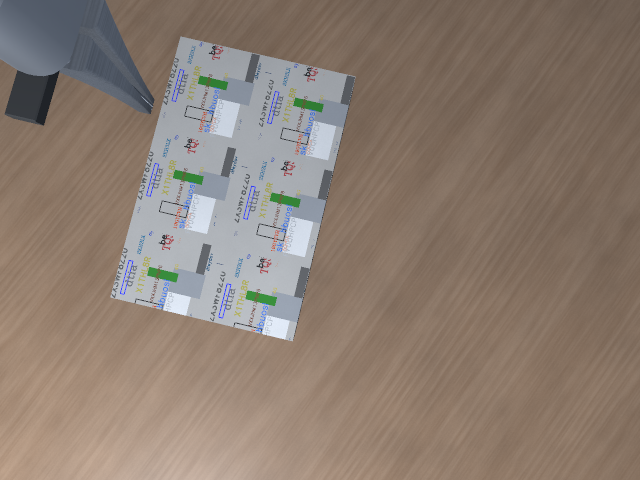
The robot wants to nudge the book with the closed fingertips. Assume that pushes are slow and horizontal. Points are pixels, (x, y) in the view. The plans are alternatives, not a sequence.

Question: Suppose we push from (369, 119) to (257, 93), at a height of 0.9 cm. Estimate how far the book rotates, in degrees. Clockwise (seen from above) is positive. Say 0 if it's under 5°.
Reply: -29

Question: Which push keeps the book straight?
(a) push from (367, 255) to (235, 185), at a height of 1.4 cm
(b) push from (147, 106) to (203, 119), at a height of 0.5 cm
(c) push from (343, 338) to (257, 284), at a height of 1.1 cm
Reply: (a)

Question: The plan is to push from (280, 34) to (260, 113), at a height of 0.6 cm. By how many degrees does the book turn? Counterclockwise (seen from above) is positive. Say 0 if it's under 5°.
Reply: 0

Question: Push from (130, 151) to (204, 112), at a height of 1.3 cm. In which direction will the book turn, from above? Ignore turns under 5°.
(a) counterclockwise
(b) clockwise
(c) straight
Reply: b

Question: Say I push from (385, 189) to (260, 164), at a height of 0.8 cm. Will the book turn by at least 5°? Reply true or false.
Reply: true

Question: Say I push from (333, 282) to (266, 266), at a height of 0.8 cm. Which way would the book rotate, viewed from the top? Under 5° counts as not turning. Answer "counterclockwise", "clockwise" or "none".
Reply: clockwise

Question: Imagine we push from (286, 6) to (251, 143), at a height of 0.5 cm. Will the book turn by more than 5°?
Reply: No.

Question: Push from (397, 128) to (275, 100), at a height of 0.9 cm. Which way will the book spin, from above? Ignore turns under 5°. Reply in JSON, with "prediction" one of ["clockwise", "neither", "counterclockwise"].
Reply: {"prediction": "counterclockwise"}

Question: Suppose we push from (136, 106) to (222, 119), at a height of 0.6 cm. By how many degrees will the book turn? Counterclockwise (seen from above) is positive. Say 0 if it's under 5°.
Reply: -18

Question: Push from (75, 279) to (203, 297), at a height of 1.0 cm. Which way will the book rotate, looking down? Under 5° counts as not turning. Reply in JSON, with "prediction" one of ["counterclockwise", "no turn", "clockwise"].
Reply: {"prediction": "counterclockwise"}

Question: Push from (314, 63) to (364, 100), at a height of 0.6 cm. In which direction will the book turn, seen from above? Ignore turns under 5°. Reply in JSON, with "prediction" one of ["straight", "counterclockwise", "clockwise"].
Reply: {"prediction": "clockwise"}

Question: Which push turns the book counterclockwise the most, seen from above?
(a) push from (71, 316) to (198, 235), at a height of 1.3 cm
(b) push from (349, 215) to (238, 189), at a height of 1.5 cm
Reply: (a)
